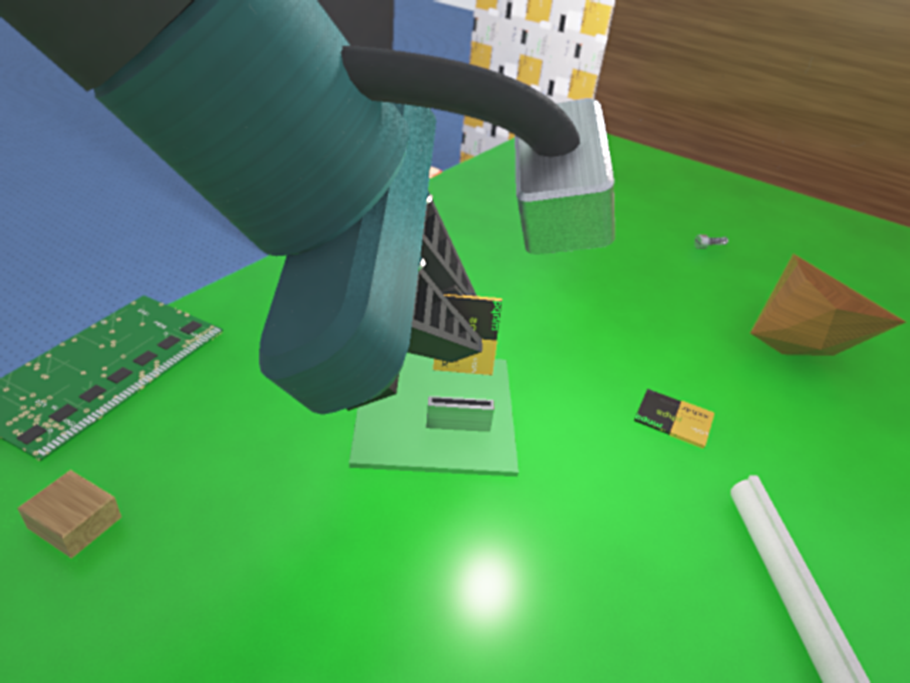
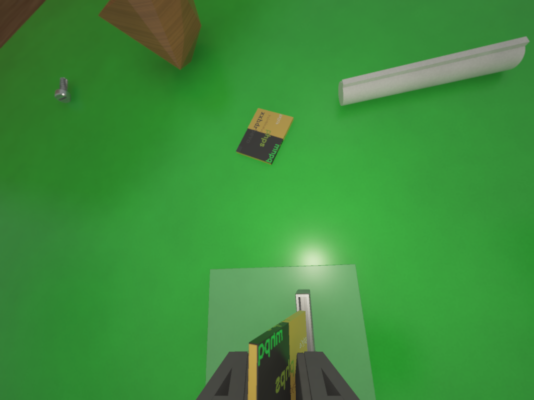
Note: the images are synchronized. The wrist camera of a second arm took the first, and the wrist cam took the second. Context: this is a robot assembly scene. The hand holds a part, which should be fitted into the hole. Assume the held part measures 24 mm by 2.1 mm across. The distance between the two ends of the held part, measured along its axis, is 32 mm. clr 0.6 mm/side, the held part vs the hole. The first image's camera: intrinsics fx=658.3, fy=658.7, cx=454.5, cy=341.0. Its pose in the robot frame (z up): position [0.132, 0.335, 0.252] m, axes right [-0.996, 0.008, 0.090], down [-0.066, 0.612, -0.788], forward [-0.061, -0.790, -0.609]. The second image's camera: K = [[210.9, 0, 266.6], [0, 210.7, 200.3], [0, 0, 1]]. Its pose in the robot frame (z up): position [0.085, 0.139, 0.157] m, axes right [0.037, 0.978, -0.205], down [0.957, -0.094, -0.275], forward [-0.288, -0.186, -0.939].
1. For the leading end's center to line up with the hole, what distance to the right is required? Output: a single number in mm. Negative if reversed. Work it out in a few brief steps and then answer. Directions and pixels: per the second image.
Leading end at (304, 353), hole at (305, 332)
Gap along the axis ≈ 16.5 mm
Pushed straight in, it lands at (306, 336)
Its miss has a component of 1.2 px to the right
Scale that way ≈ 2.74 px/mm
Offset = 1.2 / 2.74 = 0.4 mm
Answer: -0.4
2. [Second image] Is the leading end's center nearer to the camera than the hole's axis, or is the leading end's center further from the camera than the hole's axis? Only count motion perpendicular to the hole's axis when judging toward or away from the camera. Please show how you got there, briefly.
The second image: leading end at (304, 353), hole at (305, 332)
The first image: leading end at (462, 372), hole at (461, 401)
Let g be the gap along the axis, d the offset away from the second image's camera, and s the offset to the right in the second image
s ≈ 0.4 mm
In the second image it looks 5.5 mm out along the axis: 0.27 g + 0.96 d - 0.01 s = 5.5
In the first image it looks 11.9 mm out along the axis: 0.74 g + 0.07 d - 0.67 s = 11.9
Solving: g = 16.3 mm, d = 1.1 mm
Answer: further
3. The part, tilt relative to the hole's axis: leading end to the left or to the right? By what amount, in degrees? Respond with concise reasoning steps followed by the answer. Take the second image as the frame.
Leading end at (304, 353)
20 mm back along its center line: (278, 387)
If it were straight, that would be at (300, 391)
The difference has a component of 22.9 px to the left
At about 4.73 px/mm, that's 22.9 / 4.73 = 4.8 mm
Its back end leans asin(4.8 / 20) = 14° that way, so its leading end points to the right
Answer: right, 14°
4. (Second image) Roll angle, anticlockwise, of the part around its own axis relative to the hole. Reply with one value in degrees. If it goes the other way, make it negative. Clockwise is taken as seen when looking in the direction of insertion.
-2
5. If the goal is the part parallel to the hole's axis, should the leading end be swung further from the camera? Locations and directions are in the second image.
yes
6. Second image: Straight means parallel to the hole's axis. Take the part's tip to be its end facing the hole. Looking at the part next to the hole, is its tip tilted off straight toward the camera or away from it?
Its tip is tilted off toward the camera.
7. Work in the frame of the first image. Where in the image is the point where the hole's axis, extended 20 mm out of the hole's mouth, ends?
(466, 365)
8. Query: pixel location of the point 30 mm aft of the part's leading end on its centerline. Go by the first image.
(470, 301)
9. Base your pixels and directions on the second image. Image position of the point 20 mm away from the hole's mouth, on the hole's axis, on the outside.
(302, 354)
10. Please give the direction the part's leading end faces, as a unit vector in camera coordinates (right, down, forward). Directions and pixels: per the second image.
[0.44, 0.25, 0.86]
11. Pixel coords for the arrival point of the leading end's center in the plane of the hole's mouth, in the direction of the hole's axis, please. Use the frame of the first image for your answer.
(458, 402)
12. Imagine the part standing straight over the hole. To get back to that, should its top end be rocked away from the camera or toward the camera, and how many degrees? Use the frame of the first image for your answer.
Toward the camera, 14 degrees.
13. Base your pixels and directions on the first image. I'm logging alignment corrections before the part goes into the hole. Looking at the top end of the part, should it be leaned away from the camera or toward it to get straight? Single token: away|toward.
toward
